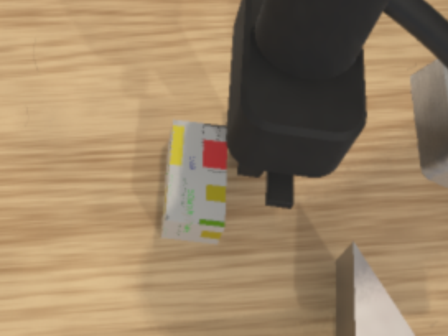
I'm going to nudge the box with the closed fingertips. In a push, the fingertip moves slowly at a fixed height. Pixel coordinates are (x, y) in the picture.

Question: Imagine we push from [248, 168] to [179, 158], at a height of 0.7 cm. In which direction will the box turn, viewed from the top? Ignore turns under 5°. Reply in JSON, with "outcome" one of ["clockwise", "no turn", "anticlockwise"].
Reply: {"outcome": "anticlockwise"}
